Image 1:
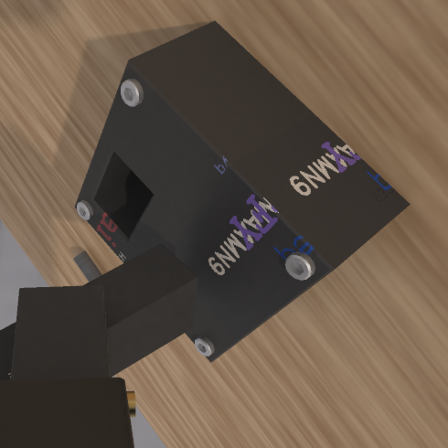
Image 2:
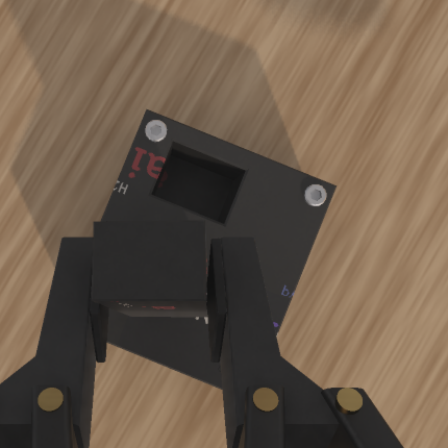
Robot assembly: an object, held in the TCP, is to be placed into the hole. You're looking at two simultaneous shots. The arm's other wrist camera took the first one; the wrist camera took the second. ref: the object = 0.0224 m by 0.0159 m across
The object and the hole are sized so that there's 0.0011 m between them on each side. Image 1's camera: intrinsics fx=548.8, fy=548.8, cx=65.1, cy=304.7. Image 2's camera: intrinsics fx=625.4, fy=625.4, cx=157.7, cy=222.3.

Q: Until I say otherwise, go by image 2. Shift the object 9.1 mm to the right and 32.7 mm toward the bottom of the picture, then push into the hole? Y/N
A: No. That move goes the wrong way. Tilt the object's tail end 5° to the right and 10° toward the bottom of the picture, pivoting on its tip. Roll it 22° clockwise, as seen from its tail end. Shift the object 9.1 mm to the right and 32.7 mm toward the top of the picture. Then push it straight in.
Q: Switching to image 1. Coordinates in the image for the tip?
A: (178, 286)
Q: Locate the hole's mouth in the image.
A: (119, 197)
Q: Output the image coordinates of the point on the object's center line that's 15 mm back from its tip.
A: (135, 310)
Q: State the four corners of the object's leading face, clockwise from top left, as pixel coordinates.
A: (161, 242), (199, 276), (193, 327), (160, 294)
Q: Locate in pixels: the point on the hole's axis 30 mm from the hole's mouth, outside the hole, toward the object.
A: (45, 241)
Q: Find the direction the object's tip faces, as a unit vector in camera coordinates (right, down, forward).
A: [0.85, -0.46, 0.25]
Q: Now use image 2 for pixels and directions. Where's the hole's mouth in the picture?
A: (198, 182)
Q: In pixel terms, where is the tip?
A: (169, 289)
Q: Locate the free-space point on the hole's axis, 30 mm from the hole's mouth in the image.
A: (206, 171)
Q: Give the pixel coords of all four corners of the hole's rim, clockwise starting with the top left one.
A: (173, 140), (246, 170), (224, 223), (151, 194)
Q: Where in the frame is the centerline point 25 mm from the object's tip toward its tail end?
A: (163, 280)
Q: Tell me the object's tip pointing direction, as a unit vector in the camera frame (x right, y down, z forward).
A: [0.08, 0.20, 0.98]
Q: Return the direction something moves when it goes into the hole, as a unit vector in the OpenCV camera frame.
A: [0.00, 0.03, 1.00]
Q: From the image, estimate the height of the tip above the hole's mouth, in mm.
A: 8.5
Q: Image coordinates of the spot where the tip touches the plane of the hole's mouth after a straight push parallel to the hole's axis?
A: (169, 287)
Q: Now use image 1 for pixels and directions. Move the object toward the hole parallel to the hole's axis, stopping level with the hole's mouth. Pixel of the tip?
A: (197, 271)
